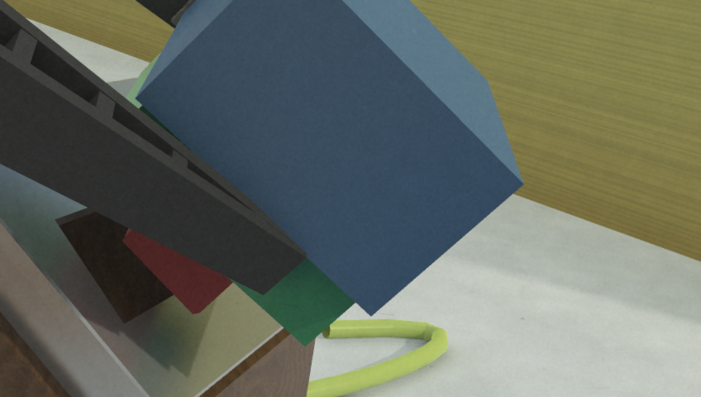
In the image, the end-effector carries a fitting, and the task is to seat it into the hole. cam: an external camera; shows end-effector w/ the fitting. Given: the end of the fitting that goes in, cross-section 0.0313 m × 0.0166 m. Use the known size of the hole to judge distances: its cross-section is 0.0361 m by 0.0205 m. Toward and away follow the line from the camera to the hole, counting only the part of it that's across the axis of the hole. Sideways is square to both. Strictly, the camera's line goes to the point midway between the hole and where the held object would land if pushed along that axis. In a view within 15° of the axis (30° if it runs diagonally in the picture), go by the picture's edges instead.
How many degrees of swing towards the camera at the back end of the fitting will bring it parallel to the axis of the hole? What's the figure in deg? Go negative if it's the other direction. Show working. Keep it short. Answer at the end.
Tip at (169, 244)
50 mm back along its center line: (382, 43)
If it were straight, that would be at (380, 46)
The difference has a component of 4.5 px further from the camera
At about 1.42 px/mm, that's 4.5 / 1.42 = 3.2 mm
Its back end leans asin(3.2 / 50) = 4° that way, so its tip points nearer to the camera
Answer: 4
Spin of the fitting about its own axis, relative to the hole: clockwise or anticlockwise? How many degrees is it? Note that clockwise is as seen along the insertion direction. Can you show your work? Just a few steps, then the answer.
Across its tip, its midline runs from (134, 213) to (203, 274)
Matched to the hole, that would run from (139, 209) to (199, 279)
So it's rolled about 19° anticlockwise
Answer: 19 deg anticlockwise
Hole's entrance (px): (133, 250)
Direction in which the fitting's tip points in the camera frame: [-0.72, 0.65, 0.26]
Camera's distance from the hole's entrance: 21.4 cm
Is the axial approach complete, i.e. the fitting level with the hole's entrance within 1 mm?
No
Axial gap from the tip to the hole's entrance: 5.9 mm
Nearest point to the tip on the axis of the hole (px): (156, 228)
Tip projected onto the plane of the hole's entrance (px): (146, 265)
